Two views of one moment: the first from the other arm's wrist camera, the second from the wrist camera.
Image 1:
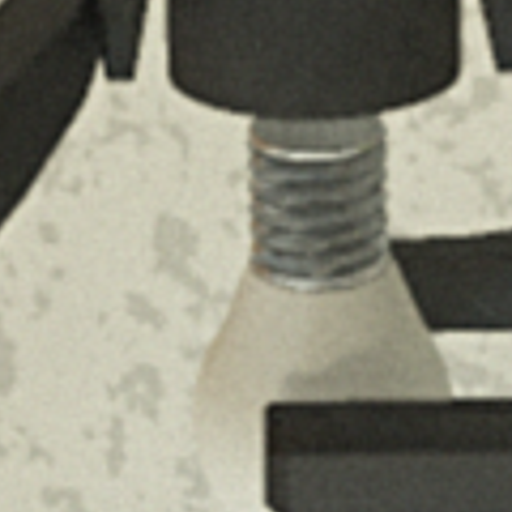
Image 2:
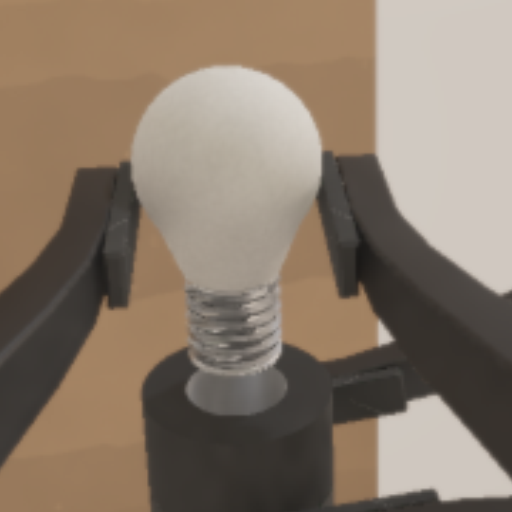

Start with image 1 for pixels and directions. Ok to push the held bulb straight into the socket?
Yes. It's lined up and straight, so slide it straight in.
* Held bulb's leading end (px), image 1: (316, 123)
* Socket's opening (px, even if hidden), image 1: (314, 66)
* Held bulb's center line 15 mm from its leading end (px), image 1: (320, 293)
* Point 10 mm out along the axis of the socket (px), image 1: (317, 181)
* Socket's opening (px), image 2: (236, 386)
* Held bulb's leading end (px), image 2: (235, 352)
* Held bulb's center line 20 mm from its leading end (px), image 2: (228, 206)
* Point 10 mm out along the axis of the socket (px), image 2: (233, 317)
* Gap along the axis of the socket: 0.50 cm
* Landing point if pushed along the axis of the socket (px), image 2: (236, 386)
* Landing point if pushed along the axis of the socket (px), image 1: (315, 66)
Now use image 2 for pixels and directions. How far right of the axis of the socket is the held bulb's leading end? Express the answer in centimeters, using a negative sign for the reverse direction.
0.00
